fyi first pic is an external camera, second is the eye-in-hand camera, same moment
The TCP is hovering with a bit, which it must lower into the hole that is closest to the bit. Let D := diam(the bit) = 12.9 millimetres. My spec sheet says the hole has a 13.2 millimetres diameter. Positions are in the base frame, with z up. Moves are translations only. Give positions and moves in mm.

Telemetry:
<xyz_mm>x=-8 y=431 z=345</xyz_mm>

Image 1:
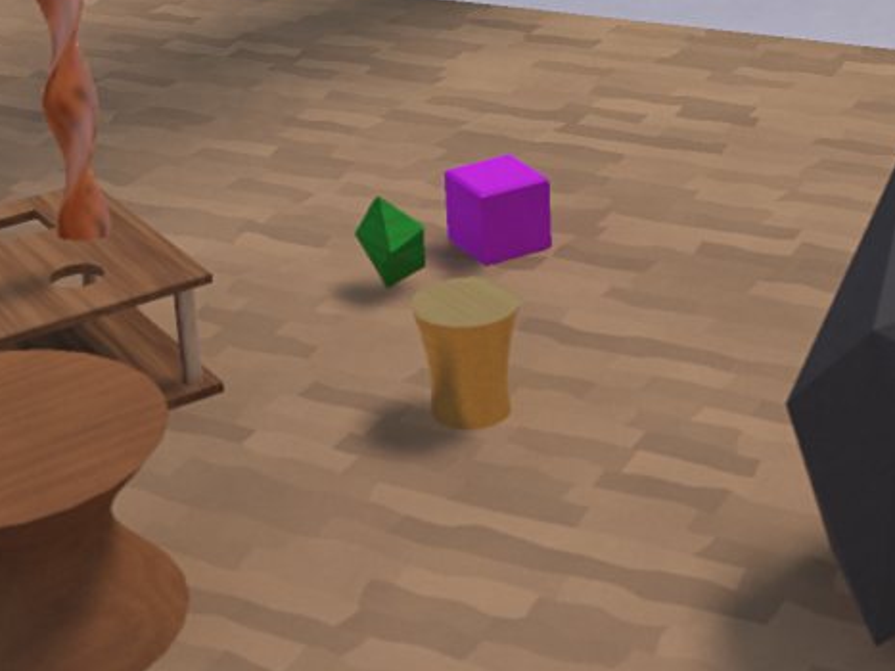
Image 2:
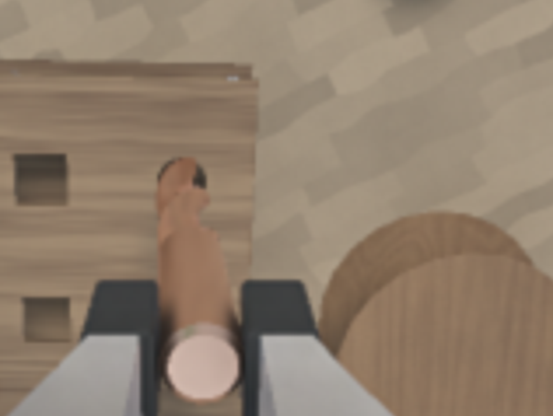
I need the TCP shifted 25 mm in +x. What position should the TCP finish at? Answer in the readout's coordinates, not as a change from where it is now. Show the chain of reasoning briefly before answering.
Now at x=-8 y=431 z=345
Move by x=25 y=0 z=0
x: -8 + 25 = 17
y: 431 + 0 = 431
z: 345 + 0 = 345
Answer: x=17 y=431 z=345
